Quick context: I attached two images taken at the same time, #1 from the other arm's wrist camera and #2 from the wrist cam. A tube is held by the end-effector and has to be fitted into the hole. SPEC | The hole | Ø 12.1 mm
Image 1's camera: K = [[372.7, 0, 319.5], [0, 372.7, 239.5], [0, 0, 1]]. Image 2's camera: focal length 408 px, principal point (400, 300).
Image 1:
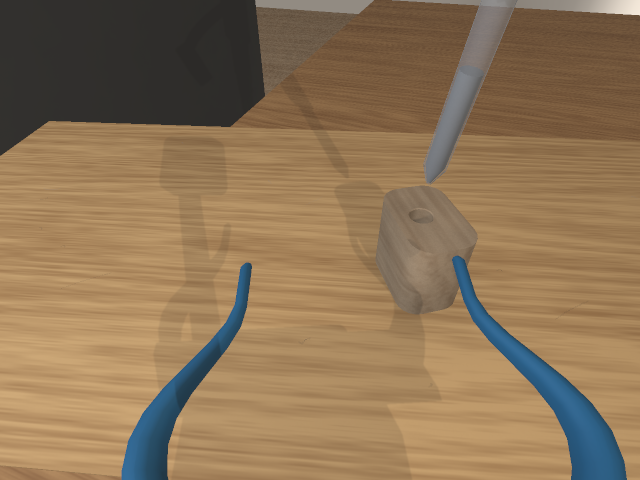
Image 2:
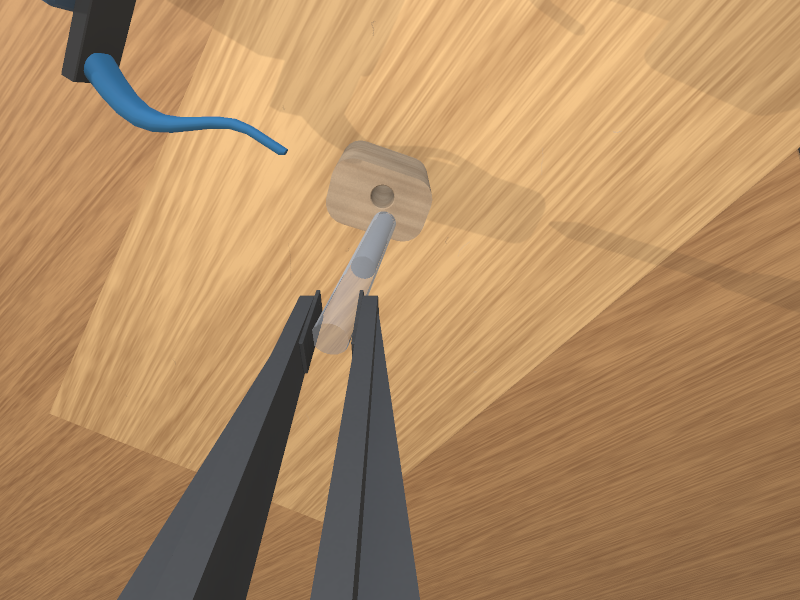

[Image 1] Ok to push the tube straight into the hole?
No. Swing the tube's rear end 7° left and 5° farther from the camera, pivoting on its tip. Shift the tube 4.6 mm closer to the camera. Then push it straight in.

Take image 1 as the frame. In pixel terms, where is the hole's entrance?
(421, 215)

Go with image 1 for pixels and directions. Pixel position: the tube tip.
(428, 182)

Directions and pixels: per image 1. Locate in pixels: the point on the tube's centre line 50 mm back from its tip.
(466, 85)

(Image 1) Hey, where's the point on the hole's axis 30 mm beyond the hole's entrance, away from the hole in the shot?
(433, 165)

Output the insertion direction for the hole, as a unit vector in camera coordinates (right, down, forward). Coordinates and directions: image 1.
[0.00, 0.74, 0.68]

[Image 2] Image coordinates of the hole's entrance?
(382, 197)

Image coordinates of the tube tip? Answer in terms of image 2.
(387, 215)

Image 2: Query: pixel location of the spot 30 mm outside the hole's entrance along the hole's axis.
(380, 217)

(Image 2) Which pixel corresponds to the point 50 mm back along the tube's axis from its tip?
(366, 261)

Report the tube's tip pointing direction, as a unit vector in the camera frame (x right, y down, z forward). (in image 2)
[0.14, -0.52, 0.84]

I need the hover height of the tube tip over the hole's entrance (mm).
17.3 mm

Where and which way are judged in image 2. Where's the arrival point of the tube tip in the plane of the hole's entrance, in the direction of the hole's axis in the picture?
(388, 203)

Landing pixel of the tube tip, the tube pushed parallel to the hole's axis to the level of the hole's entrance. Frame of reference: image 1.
(422, 210)
